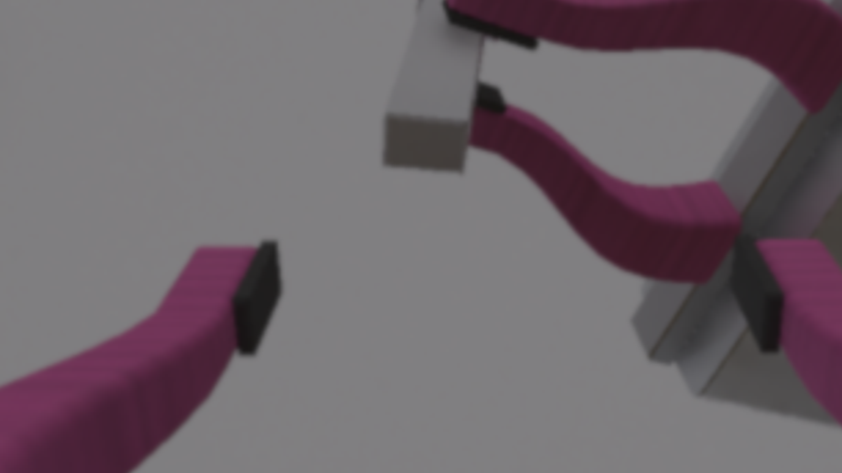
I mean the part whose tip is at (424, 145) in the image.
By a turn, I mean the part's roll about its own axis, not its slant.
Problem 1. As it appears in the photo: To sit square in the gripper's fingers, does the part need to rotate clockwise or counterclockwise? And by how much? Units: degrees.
clockwise, 19°
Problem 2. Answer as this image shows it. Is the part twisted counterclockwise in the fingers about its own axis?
yes
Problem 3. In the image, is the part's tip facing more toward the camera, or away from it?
toward
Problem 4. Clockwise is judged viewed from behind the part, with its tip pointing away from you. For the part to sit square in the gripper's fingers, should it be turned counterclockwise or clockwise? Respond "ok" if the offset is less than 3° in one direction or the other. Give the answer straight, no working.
counterclockwise
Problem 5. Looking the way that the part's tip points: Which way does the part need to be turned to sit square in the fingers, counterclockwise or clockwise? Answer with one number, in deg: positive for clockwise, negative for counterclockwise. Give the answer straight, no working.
-19
